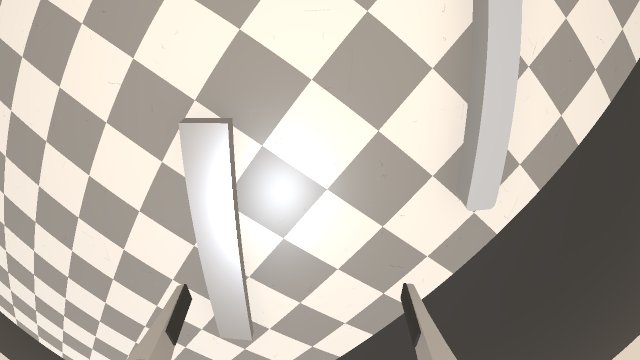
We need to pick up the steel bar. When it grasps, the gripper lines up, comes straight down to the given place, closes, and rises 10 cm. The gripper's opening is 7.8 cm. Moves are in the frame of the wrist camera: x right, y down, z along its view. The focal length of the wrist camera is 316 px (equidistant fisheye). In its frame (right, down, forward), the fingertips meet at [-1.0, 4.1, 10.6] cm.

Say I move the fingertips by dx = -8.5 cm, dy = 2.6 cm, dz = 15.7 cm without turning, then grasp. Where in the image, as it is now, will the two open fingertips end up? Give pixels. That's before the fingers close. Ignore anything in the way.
[174, 254] and [256, 256]

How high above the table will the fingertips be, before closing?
0.8 cm

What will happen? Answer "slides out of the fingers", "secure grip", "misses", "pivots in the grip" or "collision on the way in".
secure grip

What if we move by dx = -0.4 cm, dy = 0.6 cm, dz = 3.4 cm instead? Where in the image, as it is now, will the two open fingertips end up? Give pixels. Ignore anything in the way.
[209, 278] and [374, 278]

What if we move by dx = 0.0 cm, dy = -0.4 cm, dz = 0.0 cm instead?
[189, 281] and [402, 279]

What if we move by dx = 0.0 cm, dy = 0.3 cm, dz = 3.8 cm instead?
[220, 271] and [381, 269]

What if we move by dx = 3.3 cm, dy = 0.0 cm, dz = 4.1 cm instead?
[288, 266] and [444, 258]

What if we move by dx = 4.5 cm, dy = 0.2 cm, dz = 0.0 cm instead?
[308, 302] and [505, 283]

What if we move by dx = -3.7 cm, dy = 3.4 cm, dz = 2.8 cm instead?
[153, 326] and [304, 337]

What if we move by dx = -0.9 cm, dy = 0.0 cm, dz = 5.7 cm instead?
[215, 255] and [358, 254]

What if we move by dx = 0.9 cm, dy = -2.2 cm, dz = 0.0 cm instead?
[208, 235] and [429, 230]
